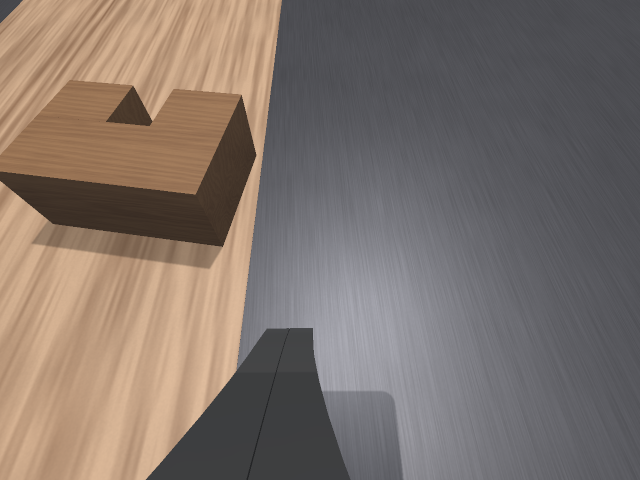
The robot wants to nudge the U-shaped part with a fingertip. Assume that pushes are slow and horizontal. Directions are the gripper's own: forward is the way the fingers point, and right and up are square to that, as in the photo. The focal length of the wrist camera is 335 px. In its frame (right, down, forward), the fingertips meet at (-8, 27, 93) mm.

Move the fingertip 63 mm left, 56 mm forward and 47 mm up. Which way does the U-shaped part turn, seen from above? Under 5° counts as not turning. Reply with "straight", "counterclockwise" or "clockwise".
counterclockwise
